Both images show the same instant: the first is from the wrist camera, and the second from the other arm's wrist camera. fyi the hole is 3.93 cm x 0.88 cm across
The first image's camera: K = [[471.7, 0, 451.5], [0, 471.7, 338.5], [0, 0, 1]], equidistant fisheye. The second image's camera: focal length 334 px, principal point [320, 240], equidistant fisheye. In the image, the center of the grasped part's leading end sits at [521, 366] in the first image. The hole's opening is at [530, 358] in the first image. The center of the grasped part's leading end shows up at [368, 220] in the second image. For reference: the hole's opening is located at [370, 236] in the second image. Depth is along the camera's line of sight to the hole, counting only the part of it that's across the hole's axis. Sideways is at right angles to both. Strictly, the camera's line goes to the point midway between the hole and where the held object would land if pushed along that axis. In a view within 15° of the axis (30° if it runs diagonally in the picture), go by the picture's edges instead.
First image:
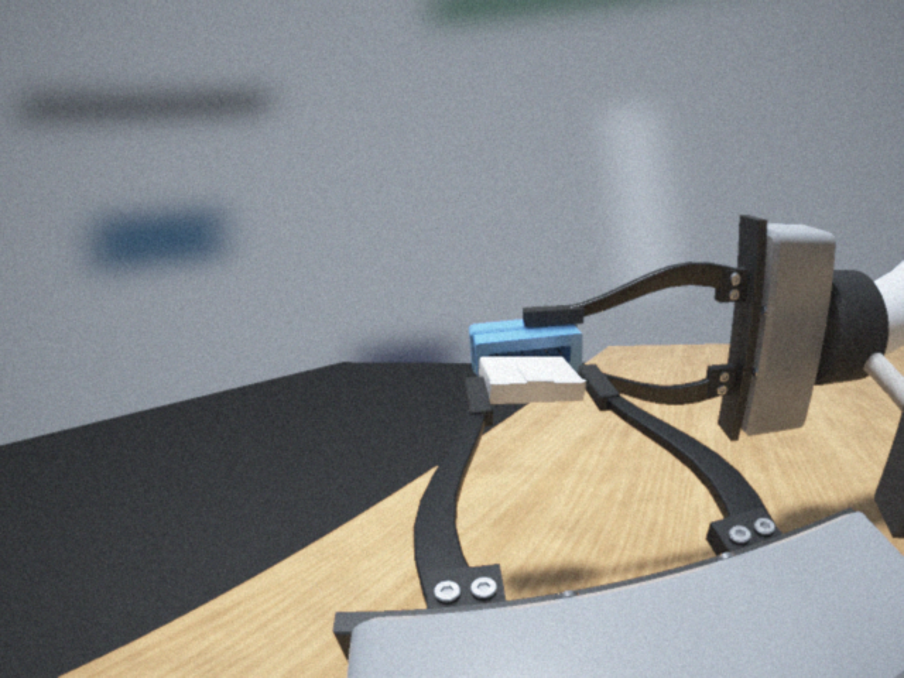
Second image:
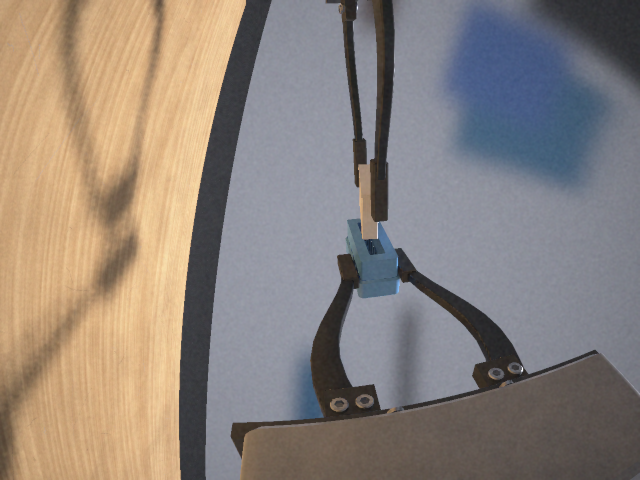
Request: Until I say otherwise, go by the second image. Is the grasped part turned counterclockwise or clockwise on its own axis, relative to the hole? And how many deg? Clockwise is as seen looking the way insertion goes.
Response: 8 degrees clockwise
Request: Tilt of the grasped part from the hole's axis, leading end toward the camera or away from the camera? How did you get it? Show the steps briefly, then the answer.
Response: If it were straight, the grasped part would be seen about 64° from end-on
It's seen about 59° from end-on
Its tail end leans 64 - 59 = 5° toward the camera, so its leading end points away from the camera
Answer: Away
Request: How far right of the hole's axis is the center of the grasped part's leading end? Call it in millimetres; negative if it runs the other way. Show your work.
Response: Leading end at [368, 220], hole at [370, 236]
Gap along the axis ≈ 7.5 mm
Pushed straight in, it lands at [368, 232]
Its miss has a component of 2.0 px left
Scale that way ≈ 1.7 px/mm
Offset = 2.0 / 1.7 = 1.2 mm
Answer: -1.2
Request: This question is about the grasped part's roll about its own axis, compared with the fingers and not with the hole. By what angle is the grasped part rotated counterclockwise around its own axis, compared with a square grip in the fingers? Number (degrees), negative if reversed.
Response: -8
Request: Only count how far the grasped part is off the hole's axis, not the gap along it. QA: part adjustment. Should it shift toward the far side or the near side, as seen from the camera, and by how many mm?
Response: Near side, 5.8 mm
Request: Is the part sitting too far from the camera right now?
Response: Yes
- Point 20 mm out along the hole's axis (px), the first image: [540, 376]
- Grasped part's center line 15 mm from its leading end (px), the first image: [530, 379]
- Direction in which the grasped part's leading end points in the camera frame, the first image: [-0.13, -0.34, 0.93]
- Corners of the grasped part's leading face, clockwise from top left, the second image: [359, 205], [373, 204], [377, 239], [362, 239]
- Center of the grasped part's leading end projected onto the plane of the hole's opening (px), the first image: [518, 359]
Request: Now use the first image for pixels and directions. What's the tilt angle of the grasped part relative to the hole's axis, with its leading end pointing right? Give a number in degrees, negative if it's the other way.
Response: -5
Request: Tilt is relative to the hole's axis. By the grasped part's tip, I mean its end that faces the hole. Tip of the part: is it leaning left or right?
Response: Left.
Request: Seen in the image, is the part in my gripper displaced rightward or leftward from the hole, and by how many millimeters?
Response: Leftward, 5.5 mm
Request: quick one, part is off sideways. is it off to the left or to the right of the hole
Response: to the left
